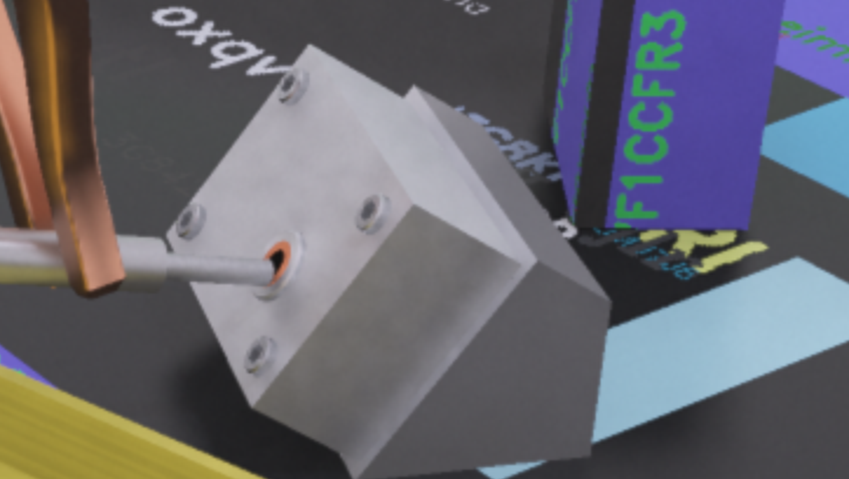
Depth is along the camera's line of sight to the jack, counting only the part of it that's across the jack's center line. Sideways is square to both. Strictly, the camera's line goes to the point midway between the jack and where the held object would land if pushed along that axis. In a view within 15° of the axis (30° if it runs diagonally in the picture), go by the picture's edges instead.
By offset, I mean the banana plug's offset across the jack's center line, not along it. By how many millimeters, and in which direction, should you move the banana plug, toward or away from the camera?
1.5 mm away from the camera

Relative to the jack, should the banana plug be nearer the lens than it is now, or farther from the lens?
Farther

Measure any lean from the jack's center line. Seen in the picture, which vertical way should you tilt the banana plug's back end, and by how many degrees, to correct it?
Up, 21.9°

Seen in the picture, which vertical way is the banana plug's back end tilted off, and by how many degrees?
Down, 21.9°

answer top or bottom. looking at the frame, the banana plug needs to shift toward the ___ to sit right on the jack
top

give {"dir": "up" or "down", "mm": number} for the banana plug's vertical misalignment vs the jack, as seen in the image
{"dir": "down", "mm": 1.4}

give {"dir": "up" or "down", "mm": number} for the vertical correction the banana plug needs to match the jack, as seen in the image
{"dir": "up", "mm": 1.4}
